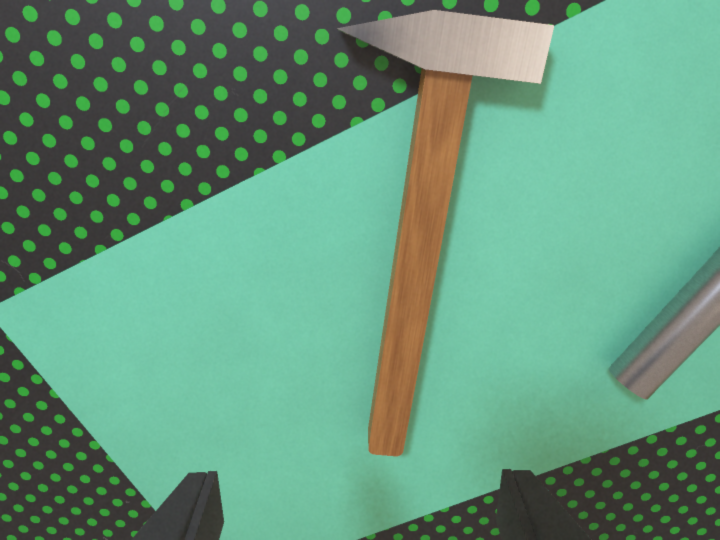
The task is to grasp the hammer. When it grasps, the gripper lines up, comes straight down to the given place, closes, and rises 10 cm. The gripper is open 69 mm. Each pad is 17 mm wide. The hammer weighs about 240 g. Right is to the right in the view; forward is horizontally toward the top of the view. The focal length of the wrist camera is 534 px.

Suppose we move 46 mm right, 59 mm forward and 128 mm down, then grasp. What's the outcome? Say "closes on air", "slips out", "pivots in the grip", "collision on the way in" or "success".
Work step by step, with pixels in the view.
Open fingertips: (386, 158) and (546, 158)
Their height above the table: 7 mm
Way in: clear.
The fingers overlap it by 8 mm from their tips.
Width at the pads: 19 mm
Once gripped, the pads press on it head-on.
Weight: about 240 g
Center of mass: (451, 83), 31 mm horizontally from the middle of where it's gripped
The pads can hold that.
Answer: success

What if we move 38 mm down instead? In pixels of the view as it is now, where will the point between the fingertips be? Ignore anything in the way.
(359, 401)

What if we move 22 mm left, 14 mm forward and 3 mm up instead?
(264, 458)

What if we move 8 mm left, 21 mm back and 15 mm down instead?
(330, 509)

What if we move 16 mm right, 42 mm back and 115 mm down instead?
(392, 375)

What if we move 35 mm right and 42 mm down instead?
(467, 394)
